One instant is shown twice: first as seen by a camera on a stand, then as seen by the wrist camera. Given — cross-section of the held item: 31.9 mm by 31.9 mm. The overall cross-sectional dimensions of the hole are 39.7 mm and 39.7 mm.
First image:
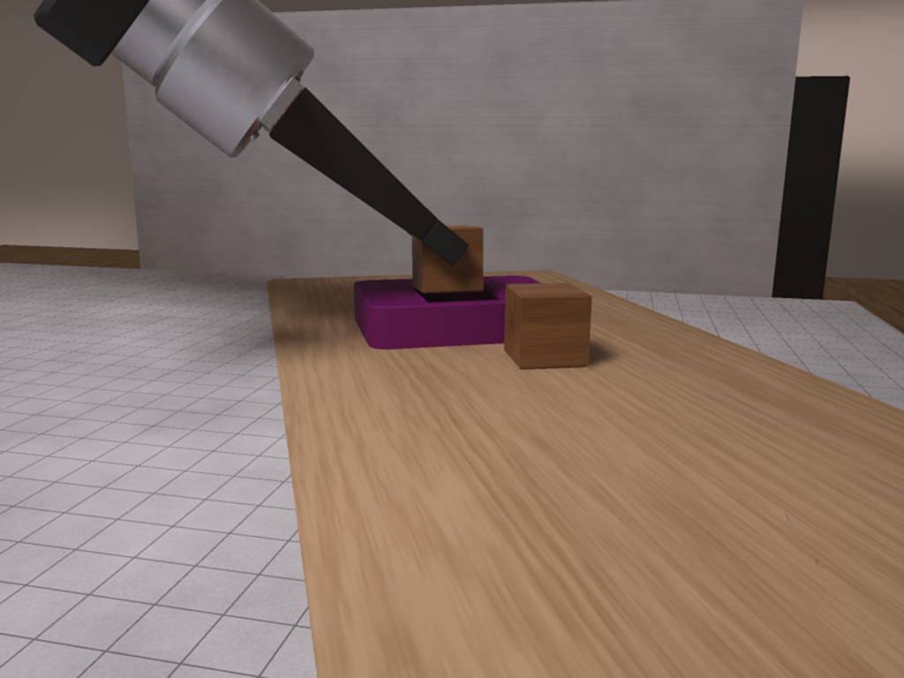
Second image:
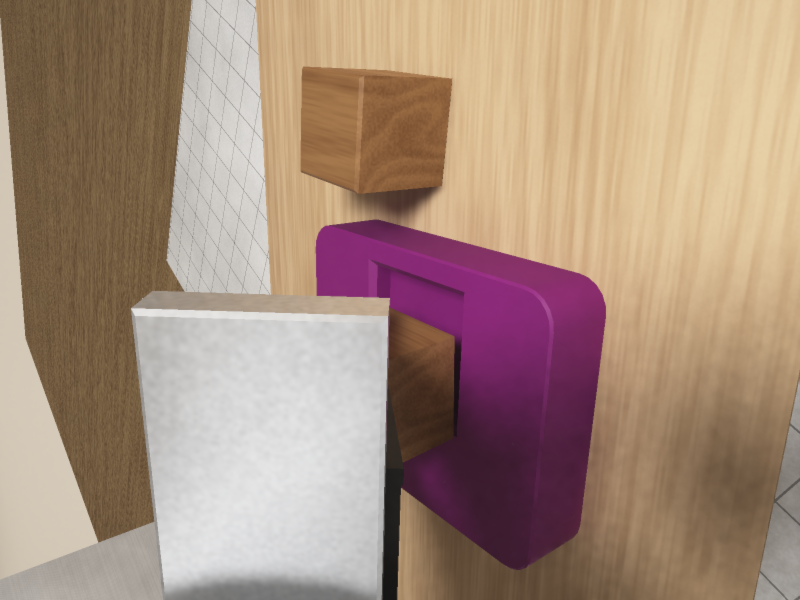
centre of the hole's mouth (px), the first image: (460, 293)
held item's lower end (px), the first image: (446, 289)
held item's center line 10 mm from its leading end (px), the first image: (446, 271)
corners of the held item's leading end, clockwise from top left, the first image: (414, 287), (467, 285), (481, 292), (424, 294)
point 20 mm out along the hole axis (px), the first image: (460, 255)
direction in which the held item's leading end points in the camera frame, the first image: [0.01, 0.98, 0.18]
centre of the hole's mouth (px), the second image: (410, 343)
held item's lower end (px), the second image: (419, 368)
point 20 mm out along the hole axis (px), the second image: (356, 358)
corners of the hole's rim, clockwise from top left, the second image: (372, 266), (458, 297), (452, 428), (371, 381)
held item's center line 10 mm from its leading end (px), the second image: (393, 378)
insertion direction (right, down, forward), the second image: [0.78, -0.18, 0.60]
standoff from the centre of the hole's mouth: 1 mm
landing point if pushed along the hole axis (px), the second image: (422, 367)
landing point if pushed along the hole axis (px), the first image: (446, 291)
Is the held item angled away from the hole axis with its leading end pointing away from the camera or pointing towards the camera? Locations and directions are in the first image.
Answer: towards
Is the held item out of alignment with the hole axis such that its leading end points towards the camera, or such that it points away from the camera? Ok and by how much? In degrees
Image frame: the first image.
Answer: 3 deg towards
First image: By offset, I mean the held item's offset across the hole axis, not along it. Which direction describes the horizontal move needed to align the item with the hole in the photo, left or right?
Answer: Right
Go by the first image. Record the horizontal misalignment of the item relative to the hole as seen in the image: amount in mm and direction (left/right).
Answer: 7 mm left
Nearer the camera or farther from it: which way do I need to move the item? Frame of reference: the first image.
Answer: Nearer the camera.
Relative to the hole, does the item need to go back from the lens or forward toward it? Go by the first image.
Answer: Forward toward the lens, 4 mm.
